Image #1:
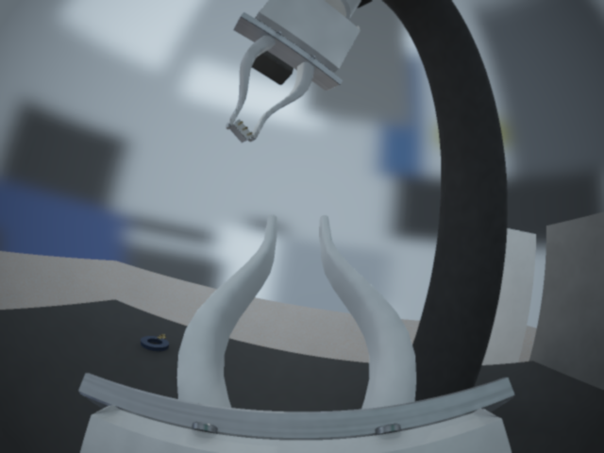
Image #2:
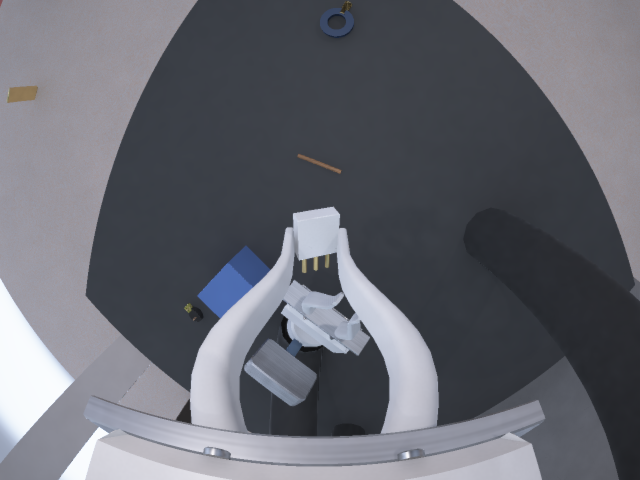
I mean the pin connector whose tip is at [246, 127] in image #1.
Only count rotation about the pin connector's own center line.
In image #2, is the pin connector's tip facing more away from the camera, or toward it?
away

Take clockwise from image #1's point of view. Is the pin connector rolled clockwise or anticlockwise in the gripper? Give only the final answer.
clockwise

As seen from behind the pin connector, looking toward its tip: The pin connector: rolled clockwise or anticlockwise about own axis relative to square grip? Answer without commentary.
anticlockwise
